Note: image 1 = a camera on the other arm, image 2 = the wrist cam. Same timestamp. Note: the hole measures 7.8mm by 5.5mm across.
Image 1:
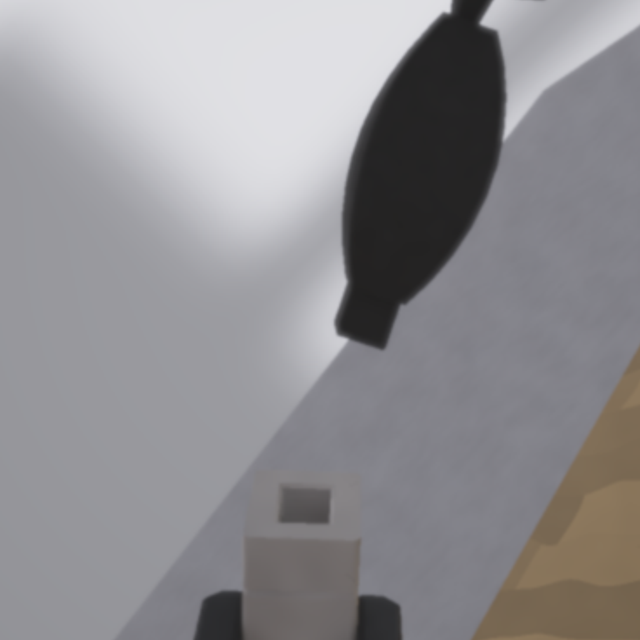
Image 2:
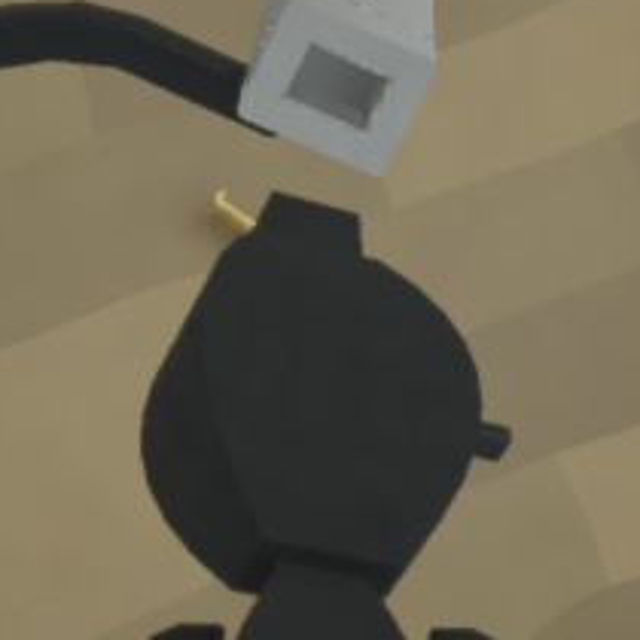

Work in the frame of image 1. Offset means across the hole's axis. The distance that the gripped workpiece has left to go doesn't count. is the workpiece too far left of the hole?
no
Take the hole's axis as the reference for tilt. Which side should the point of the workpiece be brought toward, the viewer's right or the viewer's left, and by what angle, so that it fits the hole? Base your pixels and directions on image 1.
The viewer's right, 17°
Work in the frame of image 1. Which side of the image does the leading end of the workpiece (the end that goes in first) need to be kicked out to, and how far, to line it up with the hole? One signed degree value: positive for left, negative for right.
-17°
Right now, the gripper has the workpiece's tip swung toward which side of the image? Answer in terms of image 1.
Left
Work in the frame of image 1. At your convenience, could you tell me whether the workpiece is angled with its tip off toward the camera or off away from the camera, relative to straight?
Toward
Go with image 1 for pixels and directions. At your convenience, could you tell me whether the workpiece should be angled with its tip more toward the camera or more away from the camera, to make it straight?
Away
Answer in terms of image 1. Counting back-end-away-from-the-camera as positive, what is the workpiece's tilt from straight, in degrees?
12 degrees
